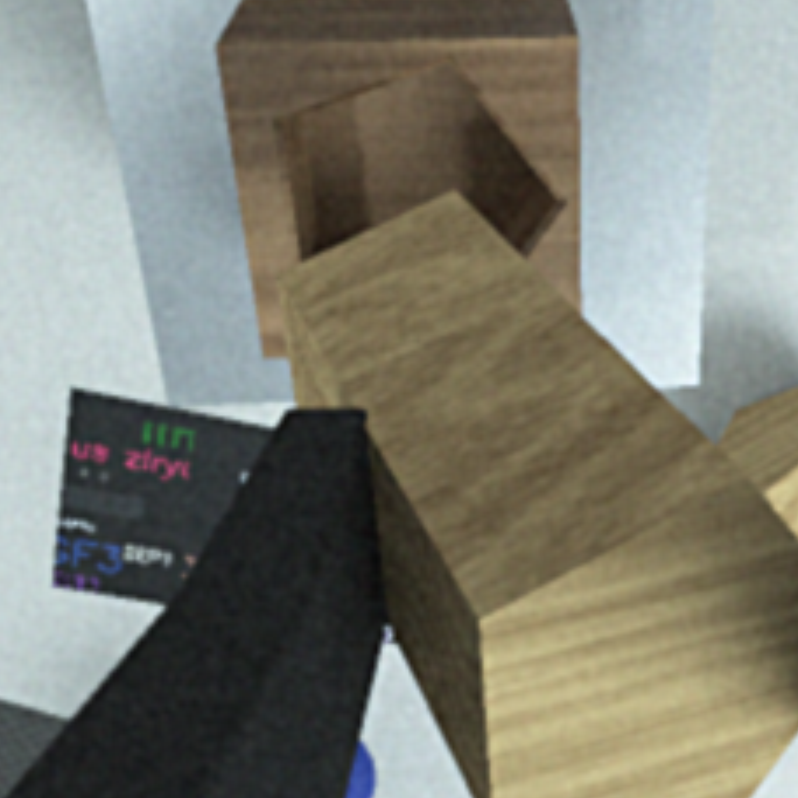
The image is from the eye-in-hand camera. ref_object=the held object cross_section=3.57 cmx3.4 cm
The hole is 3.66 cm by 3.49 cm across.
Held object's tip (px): (417, 342)
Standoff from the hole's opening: 26.1 mm
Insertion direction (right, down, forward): [-0.09, -0.55, 0.83]
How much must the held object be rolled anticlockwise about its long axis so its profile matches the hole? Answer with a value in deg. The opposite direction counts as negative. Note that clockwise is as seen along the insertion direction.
0
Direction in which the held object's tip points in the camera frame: [-0.39, -0.49, 0.78]
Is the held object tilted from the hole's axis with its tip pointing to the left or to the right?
Left
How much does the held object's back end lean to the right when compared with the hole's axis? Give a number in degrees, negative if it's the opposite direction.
18
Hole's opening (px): (412, 207)
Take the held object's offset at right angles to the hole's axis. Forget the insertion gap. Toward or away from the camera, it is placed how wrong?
Too far away from the camera
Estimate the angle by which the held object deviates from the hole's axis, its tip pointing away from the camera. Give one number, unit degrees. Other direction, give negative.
4
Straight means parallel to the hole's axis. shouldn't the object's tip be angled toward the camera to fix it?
yes
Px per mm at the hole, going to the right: 7.7
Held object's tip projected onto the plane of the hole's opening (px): (421, 257)
